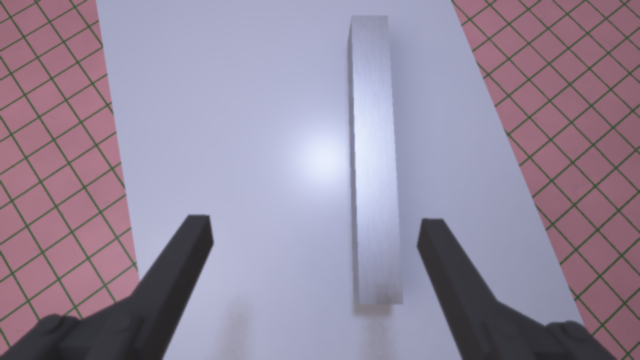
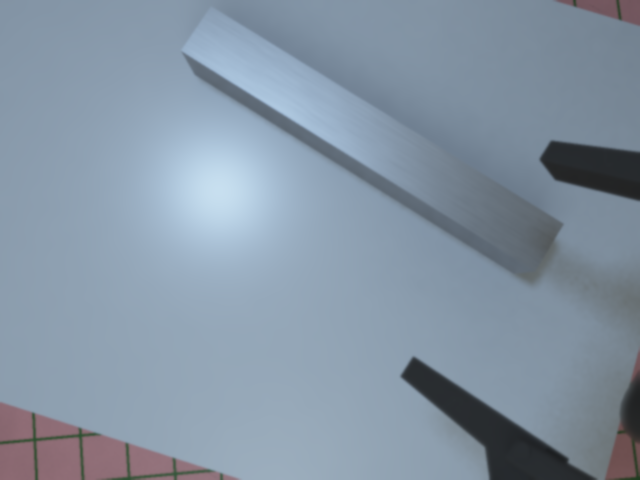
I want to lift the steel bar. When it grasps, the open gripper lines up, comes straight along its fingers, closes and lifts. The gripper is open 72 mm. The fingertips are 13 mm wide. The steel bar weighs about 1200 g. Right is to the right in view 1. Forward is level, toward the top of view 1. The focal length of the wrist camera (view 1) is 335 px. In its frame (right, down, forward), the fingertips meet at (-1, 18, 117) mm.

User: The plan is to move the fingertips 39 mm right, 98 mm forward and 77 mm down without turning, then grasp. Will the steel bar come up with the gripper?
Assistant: No.
